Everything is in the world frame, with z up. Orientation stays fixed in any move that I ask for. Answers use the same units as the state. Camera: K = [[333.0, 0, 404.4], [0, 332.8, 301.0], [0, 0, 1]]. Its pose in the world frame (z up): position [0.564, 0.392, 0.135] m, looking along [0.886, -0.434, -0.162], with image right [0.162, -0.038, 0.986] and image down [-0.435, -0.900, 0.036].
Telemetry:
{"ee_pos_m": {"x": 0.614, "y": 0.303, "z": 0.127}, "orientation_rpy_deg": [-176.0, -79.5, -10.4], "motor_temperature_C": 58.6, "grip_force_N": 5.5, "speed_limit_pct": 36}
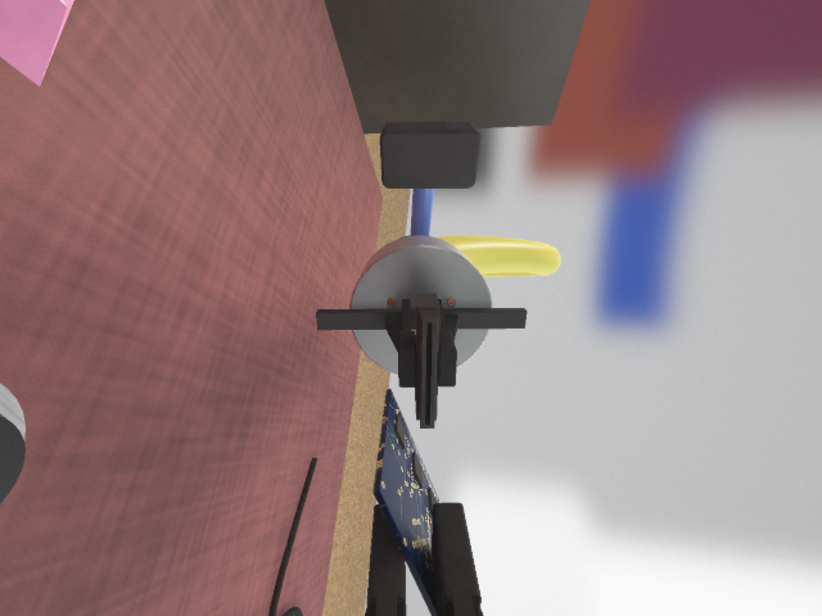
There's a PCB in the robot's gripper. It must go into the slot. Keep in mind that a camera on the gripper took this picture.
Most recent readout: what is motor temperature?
58.6 C
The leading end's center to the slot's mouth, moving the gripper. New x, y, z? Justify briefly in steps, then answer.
Now at {"x": 0.614, "y": 0.303, "z": 0.127}
Move by {"x": 0.022, "y": 0.013, "z": 0.003}
x: 0.614 + 0.022 = 0.636
y: 0.303 + 0.013 = 0.316
z: 0.127 + 0.003 = 0.130
Final answer: {"x": 0.636, "y": 0.316, "z": 0.130}
